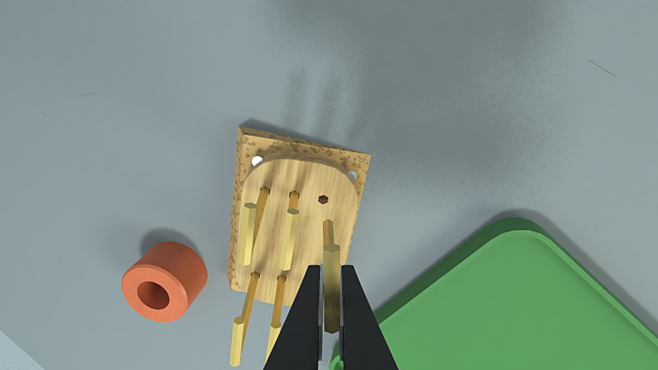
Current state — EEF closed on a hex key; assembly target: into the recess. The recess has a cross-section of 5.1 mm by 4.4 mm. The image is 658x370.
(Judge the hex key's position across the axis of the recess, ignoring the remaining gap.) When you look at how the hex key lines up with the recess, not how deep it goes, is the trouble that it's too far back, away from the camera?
No

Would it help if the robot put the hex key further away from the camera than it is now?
Yes

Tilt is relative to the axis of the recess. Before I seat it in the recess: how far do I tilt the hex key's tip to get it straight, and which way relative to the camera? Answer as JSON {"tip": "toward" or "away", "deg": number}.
{"tip": "toward", "deg": 6}

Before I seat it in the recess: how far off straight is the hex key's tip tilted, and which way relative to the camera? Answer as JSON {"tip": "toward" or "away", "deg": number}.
{"tip": "away", "deg": 6}

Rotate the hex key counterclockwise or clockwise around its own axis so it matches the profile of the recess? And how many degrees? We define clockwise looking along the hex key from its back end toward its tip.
Unclear from this view: somewhere between 21° clockwise and 8° counterclockwise. I'd look again from closer, or from another side.
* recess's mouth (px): (323, 199)
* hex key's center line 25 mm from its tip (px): (329, 257)
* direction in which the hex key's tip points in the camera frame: [-0.02, -0.32, 0.95]
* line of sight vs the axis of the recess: 27°
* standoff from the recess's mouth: 31.4 mm
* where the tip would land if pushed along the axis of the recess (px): (326, 187)
